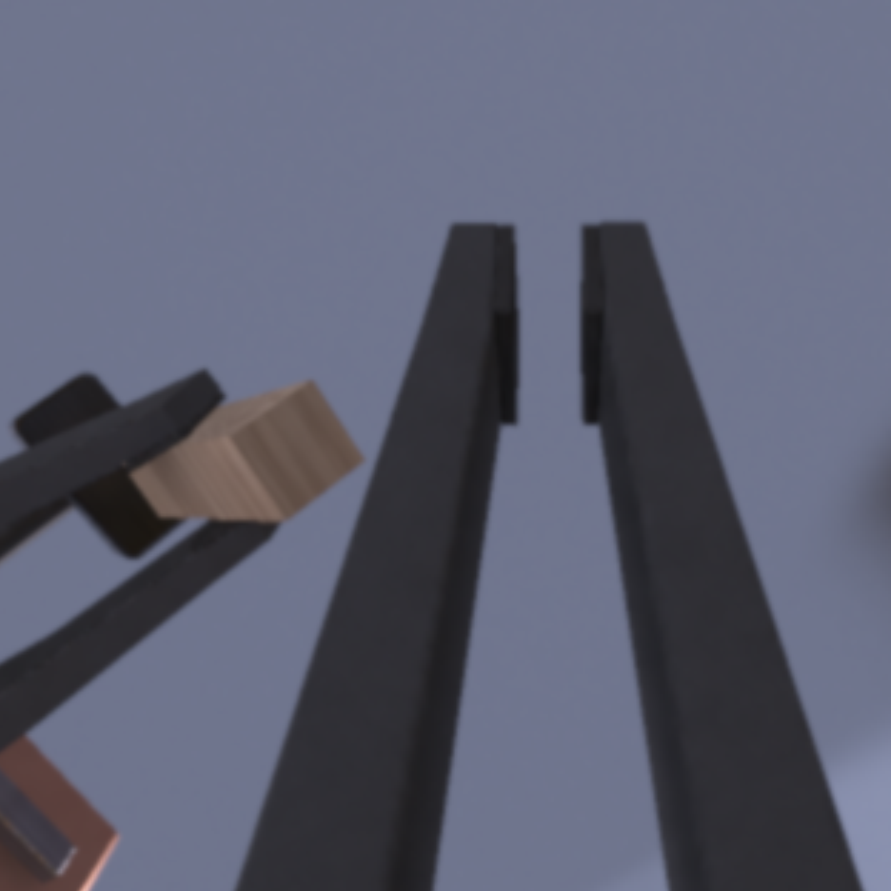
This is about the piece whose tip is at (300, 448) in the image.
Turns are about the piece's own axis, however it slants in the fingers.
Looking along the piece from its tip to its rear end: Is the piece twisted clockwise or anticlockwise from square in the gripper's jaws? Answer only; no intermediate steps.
Clockwise

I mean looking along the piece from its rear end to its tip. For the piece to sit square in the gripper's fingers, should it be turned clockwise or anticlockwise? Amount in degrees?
4° clockwise

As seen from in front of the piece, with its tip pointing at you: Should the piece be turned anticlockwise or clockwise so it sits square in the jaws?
Anticlockwise
